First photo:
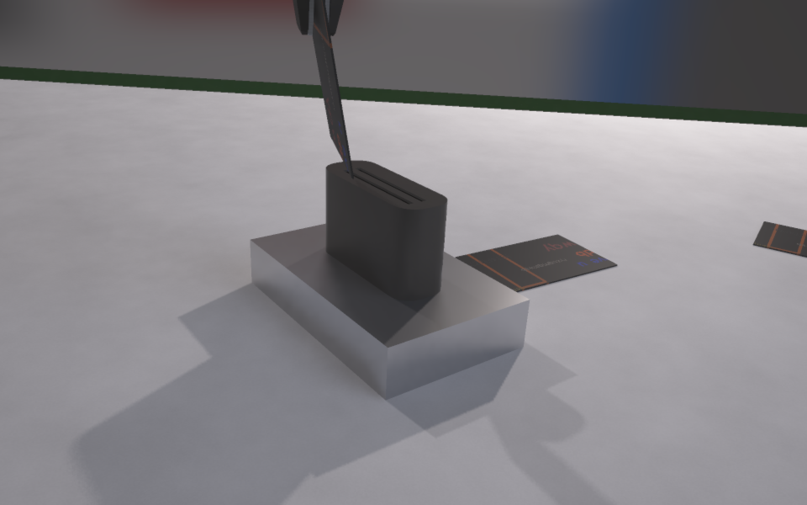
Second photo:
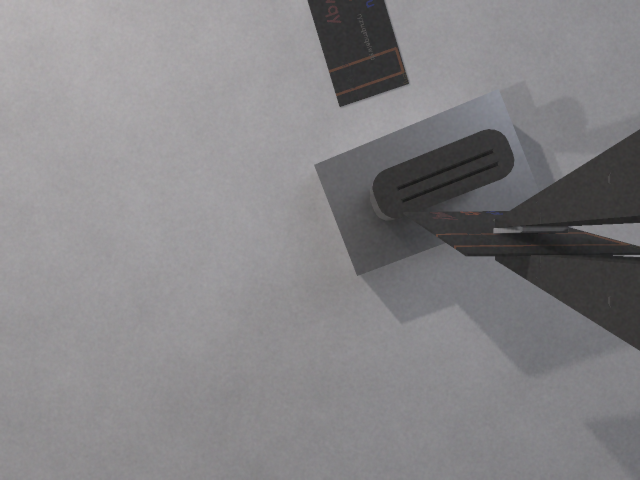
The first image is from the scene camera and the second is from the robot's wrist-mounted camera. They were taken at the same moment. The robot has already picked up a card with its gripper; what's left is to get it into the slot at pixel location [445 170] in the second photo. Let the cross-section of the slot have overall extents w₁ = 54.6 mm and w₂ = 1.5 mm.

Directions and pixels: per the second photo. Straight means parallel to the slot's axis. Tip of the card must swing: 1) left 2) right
2
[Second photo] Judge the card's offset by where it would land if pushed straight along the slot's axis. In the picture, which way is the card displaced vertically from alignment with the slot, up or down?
Down
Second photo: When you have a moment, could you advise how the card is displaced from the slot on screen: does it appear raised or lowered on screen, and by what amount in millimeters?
Lowered, 23.9 mm
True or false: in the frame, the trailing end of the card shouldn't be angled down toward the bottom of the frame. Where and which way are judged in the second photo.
True
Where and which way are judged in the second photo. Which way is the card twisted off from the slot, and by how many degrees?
Clockwise, 21°
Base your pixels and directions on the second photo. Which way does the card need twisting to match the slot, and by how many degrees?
Counterclockwise, 21°
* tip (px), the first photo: (341, 156)
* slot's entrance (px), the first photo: (388, 183)
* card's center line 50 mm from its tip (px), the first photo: (323, 49)
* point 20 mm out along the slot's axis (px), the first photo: (390, 143)
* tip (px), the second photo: (455, 212)
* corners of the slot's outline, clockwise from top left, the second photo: (399, 187), (491, 150), (492, 153), (400, 189)
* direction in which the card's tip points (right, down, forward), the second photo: [0.01, -0.21, 0.98]
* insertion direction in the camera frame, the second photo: [0.10, -0.03, 1.00]
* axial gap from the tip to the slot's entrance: 14.9 mm
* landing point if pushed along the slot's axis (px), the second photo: (448, 213)
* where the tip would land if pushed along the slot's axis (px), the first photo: (341, 186)
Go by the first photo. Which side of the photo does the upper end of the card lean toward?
The left.
